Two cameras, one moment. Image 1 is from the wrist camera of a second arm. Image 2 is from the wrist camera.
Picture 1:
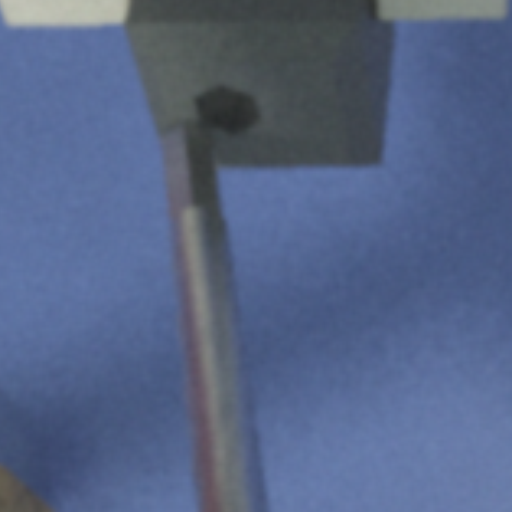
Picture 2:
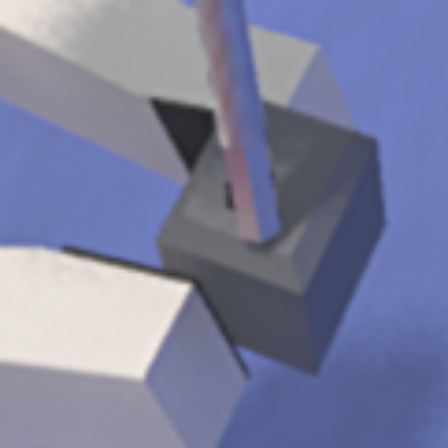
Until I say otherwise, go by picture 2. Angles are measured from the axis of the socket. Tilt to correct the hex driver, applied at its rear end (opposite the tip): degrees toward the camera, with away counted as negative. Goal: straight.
17.3°

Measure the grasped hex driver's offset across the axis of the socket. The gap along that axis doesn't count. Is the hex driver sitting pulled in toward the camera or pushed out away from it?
Pulled in toward the camera, 3.9 mm.

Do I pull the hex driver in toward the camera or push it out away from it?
Push it out away from the camera, 3.9 mm.
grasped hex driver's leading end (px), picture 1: (188, 144)
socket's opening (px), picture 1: (227, 111)
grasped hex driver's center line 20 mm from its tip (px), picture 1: (210, 329)
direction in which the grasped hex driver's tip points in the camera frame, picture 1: [-0.27, -0.63, 0.73]
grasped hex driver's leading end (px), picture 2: (260, 228)
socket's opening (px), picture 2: (251, 192)
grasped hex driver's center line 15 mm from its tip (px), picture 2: (233, 83)
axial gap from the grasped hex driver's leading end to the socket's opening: 0.6 mm
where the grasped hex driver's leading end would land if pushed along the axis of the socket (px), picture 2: (261, 232)
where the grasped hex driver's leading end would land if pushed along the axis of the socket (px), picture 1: (189, 137)
